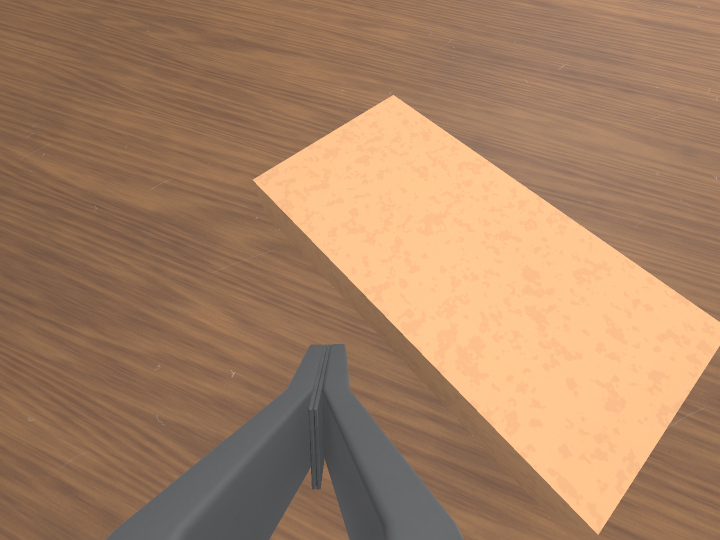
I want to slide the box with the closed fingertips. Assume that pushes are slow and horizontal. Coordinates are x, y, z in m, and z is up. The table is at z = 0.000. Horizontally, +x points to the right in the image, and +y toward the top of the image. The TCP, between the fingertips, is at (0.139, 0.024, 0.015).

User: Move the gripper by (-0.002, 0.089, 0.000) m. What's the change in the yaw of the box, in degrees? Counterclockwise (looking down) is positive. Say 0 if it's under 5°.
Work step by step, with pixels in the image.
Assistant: The push goes from (328, 372) to (333, 171).
In the image, it goes mostly up.
The center of mass is at (455, 262). Projected to the push's height, it's at (456, 258).
The push's line passes left of the center of mass.
Pushing up, left of the center of mass, turns it clockwise.
Answer: -22

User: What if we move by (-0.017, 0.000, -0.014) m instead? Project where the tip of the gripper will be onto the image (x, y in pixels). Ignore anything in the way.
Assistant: (284, 379)

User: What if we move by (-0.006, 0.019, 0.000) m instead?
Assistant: (314, 317)
